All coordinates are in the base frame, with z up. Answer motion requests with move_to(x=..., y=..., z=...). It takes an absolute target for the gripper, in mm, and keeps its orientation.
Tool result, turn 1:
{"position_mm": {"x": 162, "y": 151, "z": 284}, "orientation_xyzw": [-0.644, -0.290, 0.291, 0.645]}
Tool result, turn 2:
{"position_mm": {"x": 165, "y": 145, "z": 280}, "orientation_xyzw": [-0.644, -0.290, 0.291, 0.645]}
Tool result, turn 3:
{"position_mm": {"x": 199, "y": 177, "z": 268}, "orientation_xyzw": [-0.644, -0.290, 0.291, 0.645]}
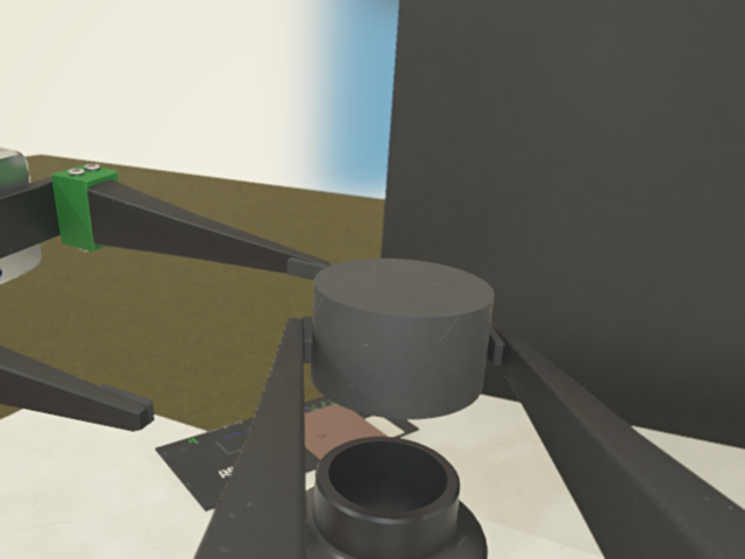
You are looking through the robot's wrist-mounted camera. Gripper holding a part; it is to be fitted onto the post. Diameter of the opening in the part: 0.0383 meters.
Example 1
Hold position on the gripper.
move_to(x=199, y=177, z=268)
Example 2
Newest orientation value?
[-0.644, -0.290, 0.291, 0.645]
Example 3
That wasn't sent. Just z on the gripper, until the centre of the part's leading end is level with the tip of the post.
move_to(x=199, y=177, z=241)
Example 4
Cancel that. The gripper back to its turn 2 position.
move_to(x=165, y=145, z=280)
